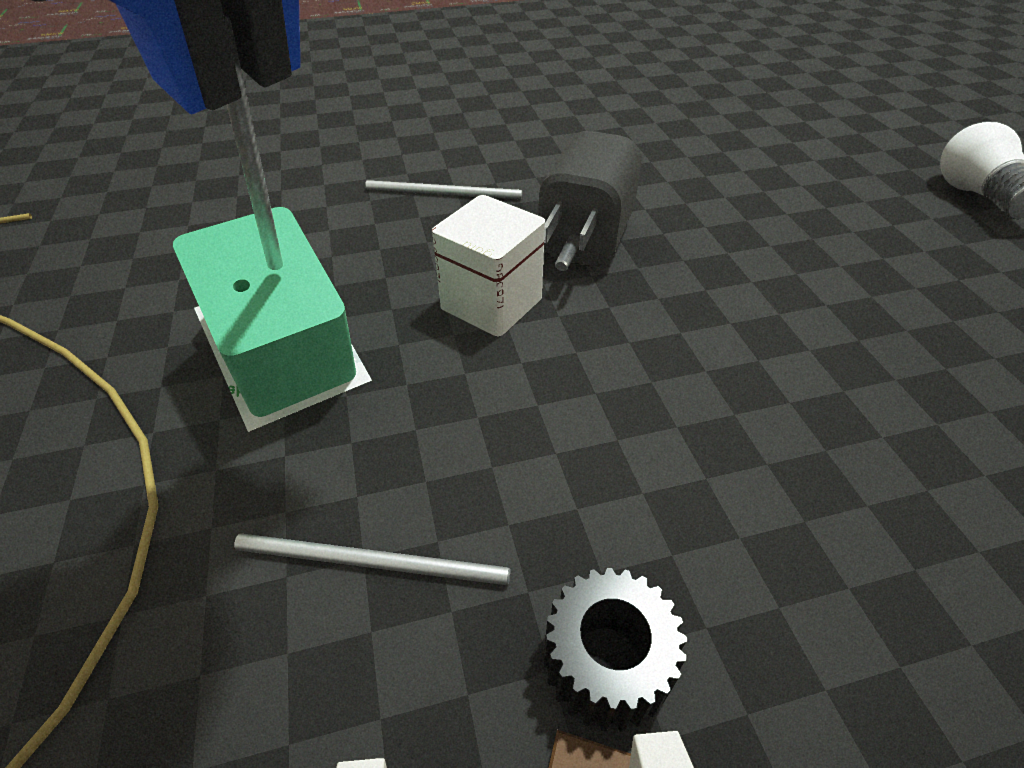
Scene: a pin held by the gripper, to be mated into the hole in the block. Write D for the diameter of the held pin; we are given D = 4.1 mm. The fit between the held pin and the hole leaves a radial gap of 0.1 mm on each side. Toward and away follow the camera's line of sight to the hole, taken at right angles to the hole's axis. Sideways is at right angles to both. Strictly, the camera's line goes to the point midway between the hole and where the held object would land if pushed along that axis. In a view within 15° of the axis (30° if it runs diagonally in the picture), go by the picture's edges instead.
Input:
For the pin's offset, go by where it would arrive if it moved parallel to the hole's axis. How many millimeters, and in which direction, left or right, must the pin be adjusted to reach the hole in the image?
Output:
9.9 mm, left
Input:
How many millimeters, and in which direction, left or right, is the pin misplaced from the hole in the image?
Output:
9.9 mm, right
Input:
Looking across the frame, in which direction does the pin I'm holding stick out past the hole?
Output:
To the right.
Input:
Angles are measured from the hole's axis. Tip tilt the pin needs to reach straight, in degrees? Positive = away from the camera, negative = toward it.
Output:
-5°
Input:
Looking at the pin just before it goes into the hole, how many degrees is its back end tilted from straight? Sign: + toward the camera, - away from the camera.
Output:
+5°
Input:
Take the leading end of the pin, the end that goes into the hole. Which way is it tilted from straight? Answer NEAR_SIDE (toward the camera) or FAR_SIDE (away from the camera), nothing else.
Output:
FAR_SIDE
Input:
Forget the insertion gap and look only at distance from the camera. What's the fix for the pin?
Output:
Move it toward the camera.
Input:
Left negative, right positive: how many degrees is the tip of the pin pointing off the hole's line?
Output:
-2°
